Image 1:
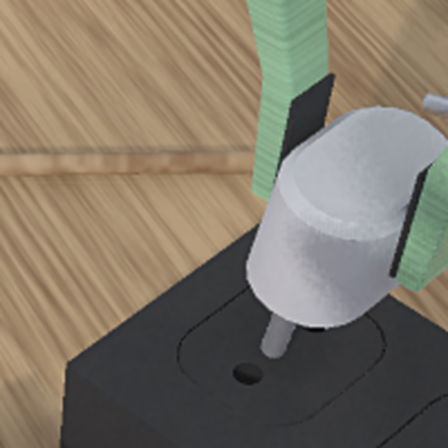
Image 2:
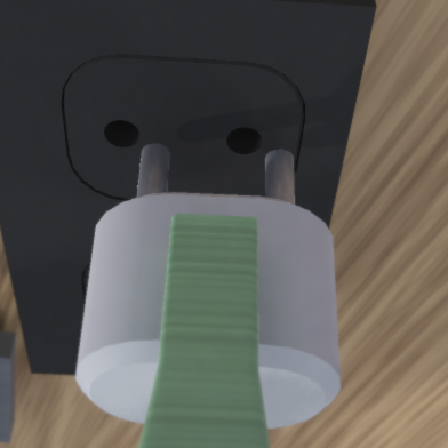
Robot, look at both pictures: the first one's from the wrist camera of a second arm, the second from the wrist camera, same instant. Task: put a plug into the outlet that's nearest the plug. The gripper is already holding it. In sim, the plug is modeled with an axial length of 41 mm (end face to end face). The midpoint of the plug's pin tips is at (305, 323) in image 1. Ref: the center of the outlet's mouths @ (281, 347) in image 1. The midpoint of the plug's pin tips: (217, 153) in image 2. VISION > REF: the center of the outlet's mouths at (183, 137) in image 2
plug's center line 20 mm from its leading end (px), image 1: (335, 250)
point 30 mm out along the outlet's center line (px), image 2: (170, 286)
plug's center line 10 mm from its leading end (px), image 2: (215, 204)
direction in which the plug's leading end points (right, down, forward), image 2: [0.02, -0.84, 0.55]
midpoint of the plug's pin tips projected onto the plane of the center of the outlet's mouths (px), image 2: (218, 141)
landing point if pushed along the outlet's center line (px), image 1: (302, 334)

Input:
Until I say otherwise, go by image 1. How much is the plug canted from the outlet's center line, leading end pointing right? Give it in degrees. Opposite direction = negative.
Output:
-6

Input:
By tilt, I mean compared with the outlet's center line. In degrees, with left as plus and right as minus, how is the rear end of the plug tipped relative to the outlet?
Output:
-6°

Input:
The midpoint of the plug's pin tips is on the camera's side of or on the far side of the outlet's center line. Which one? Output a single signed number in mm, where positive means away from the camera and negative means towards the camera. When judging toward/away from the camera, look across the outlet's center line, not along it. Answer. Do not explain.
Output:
5

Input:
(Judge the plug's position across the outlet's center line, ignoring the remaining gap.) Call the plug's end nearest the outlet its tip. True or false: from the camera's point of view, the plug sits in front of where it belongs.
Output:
False

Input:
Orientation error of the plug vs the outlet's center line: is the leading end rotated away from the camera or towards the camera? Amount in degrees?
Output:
3° away

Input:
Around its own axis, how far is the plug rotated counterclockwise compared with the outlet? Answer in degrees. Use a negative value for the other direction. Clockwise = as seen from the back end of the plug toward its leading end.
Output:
1

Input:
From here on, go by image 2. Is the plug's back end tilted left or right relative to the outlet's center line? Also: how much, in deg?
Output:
0°
